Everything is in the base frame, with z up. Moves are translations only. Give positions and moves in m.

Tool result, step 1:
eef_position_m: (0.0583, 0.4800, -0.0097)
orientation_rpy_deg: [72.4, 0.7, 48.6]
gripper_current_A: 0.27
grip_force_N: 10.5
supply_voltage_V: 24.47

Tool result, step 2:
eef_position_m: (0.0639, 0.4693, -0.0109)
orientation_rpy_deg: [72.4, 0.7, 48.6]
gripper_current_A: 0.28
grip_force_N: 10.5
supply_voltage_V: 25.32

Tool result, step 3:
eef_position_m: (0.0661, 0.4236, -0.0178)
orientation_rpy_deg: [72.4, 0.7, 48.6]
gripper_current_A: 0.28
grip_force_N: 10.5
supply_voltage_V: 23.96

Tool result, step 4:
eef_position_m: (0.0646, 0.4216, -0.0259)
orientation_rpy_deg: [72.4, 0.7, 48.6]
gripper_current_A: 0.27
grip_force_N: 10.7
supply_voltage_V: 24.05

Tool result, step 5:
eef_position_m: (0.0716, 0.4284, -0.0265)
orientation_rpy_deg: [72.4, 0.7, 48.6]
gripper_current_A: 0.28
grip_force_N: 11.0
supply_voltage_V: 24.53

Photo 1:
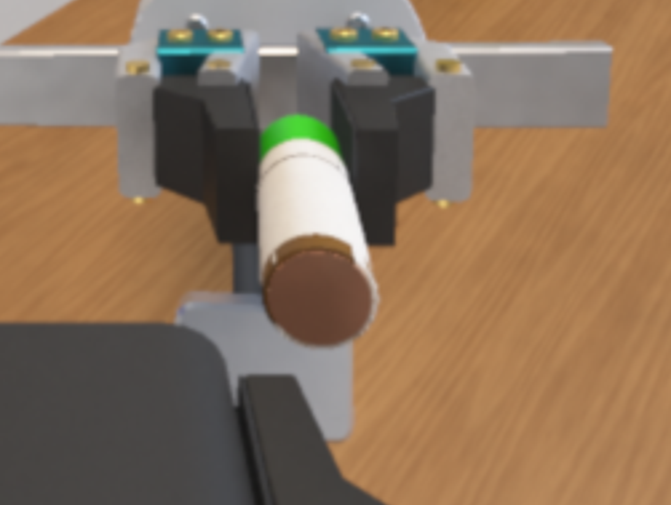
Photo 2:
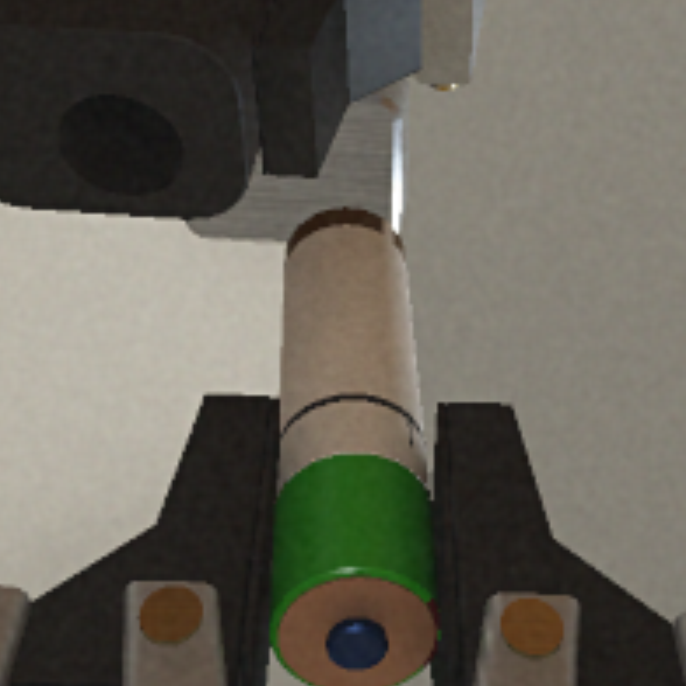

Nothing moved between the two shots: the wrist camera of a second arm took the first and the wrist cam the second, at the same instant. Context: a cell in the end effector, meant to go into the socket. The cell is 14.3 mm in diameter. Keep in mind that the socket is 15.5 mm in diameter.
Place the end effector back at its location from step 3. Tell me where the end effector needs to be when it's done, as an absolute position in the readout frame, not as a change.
(0.0661, 0.4236, -0.0178)
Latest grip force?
11.0 N
